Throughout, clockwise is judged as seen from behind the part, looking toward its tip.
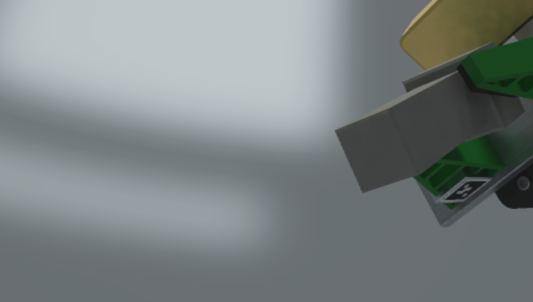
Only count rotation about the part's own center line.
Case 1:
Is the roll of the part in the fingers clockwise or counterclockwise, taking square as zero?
counterclockwise

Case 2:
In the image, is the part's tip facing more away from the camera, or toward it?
toward
